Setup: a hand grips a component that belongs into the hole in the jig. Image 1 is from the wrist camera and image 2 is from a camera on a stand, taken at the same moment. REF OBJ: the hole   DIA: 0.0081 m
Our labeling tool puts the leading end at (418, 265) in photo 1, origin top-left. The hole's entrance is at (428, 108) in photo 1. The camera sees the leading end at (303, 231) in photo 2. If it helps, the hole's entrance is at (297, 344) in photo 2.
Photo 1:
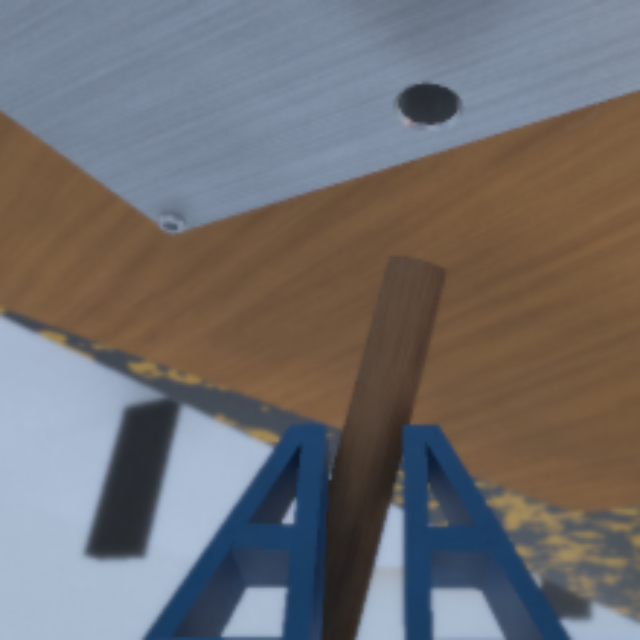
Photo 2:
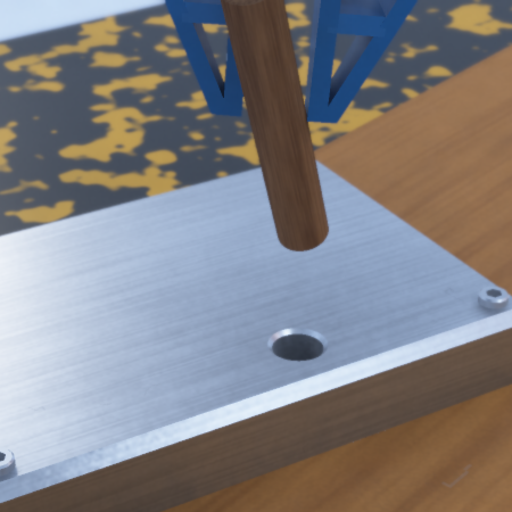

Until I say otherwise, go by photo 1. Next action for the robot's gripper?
Tilt the component's rear end 9.9° right and 19.5° towards the camera, pivoting on its leading end. Shift the component 4.1 mm towards the camera. Then slide it straight in.
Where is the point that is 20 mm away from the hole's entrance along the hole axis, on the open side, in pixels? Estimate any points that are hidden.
(418, 232)
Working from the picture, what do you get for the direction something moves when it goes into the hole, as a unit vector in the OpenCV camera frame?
[0.09, -0.83, 0.55]
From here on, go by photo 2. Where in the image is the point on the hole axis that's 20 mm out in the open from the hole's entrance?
(300, 230)
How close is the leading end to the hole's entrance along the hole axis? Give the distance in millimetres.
22.0 mm
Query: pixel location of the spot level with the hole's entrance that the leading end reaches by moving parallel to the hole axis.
(299, 358)
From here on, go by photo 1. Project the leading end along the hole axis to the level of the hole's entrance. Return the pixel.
(428, 128)
